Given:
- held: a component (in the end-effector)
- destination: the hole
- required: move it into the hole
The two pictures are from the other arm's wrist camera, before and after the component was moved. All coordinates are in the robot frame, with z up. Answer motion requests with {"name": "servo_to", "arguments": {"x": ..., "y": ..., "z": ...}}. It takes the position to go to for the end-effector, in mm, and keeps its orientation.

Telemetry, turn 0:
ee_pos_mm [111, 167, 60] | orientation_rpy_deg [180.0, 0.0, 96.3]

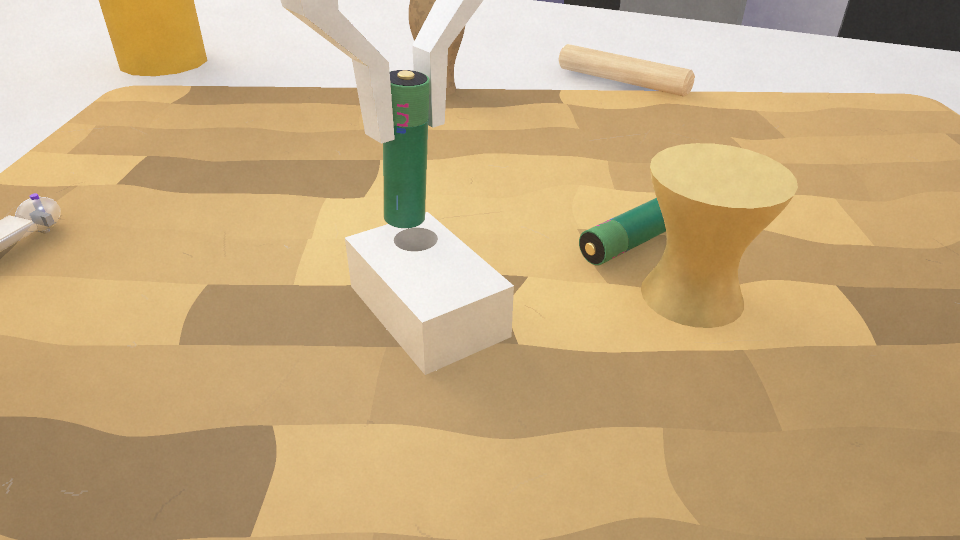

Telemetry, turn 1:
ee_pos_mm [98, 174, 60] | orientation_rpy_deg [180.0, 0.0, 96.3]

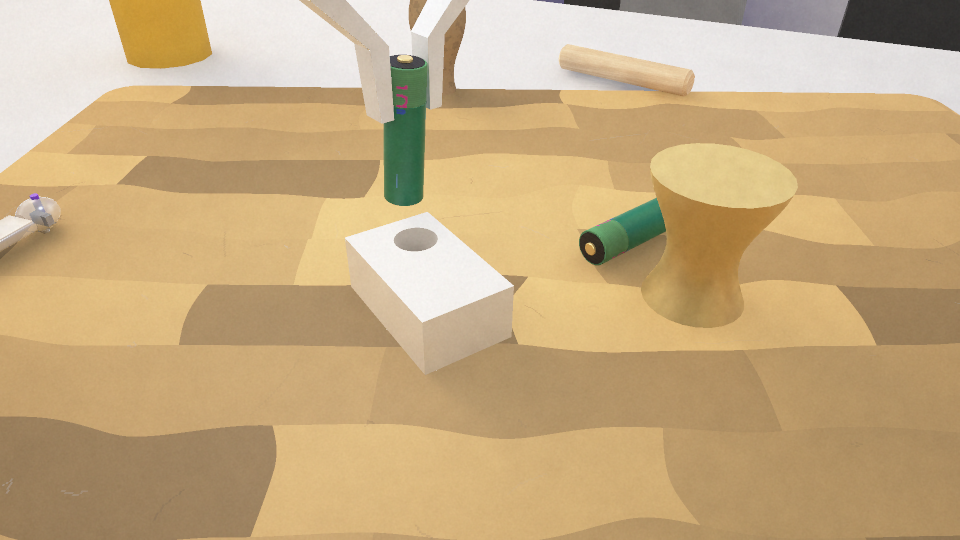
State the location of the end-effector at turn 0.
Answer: [111, 167, 60]
